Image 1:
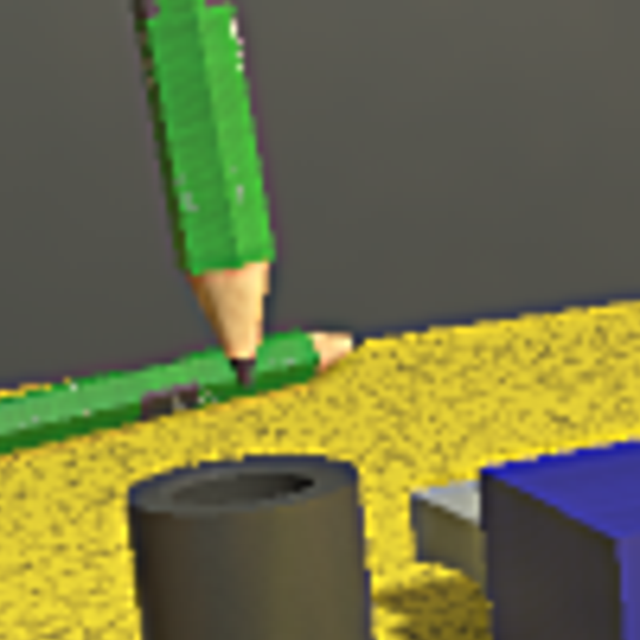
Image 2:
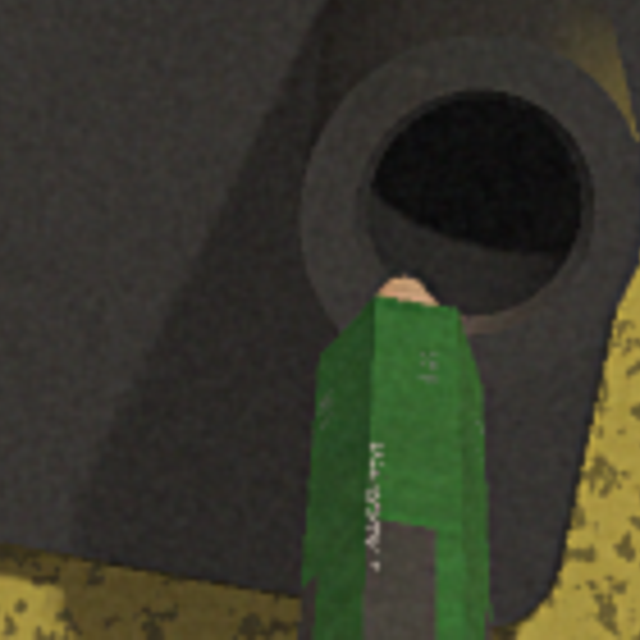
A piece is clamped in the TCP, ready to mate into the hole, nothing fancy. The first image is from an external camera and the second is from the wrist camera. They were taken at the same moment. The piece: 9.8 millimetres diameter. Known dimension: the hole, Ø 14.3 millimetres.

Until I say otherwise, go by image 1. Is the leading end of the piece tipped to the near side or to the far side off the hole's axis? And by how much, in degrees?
Near side, 2.1°

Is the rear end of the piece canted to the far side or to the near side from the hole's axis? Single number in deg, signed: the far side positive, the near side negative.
2.1

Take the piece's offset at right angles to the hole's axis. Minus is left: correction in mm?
-2 mm

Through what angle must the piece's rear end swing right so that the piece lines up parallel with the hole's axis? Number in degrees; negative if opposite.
3.7

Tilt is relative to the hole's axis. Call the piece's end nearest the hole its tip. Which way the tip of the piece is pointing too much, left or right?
It points too much to the right.

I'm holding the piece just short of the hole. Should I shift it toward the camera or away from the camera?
I should shift it toward the camera.
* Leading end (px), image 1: (247, 386)
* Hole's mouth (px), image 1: (241, 483)
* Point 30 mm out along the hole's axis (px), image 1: (209, 177)
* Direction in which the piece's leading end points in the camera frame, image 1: [0.16, 0.96, 0.21]
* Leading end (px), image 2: (402, 279)
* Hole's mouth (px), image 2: (475, 211)
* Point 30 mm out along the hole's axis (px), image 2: (483, 398)
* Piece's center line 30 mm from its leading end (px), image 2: (397, 532)
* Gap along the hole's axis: 8 mm
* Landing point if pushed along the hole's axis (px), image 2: (404, 231)
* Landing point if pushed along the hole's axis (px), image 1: (255, 470)

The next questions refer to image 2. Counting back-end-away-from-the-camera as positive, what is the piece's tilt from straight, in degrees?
4.3 degrees

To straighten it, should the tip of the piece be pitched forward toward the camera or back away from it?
The tip should be pitched back away from the camera.

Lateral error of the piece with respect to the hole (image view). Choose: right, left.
Left
